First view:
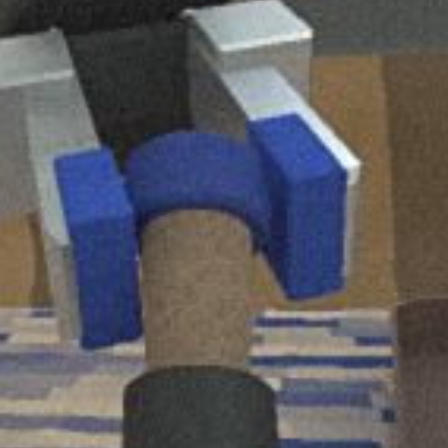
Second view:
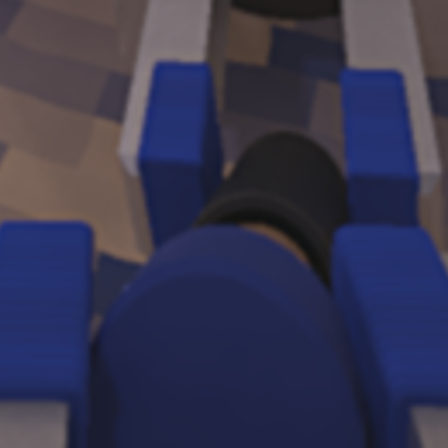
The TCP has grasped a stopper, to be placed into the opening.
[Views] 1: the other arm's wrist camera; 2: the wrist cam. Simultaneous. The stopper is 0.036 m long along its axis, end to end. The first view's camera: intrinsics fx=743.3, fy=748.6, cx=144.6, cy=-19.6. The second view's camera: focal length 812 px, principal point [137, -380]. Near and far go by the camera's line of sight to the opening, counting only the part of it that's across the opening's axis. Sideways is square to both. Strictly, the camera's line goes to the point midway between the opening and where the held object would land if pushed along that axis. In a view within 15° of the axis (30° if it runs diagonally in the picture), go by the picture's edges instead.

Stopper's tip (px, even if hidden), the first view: [198, 384]
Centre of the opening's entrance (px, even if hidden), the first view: [198, 392]
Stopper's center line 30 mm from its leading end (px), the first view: [195, 198]
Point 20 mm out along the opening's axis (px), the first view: [196, 258]
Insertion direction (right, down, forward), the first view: [-0.03, 0.68, -0.73]
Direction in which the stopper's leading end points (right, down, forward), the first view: [-0.03, 0.68, -0.73]
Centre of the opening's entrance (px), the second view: [259, 295]
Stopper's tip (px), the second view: [258, 298]
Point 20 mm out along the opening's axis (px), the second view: [238, 361]
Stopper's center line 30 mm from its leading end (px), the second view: [222, 410]
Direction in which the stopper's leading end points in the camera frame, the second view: [0.24, 0.40, 0.89]
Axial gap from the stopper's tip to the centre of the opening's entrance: 1.0 mm
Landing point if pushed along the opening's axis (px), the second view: [259, 295]
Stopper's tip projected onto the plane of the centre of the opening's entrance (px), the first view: [199, 392]
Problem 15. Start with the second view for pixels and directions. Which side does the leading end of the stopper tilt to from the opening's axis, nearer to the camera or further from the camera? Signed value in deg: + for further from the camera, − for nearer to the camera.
0
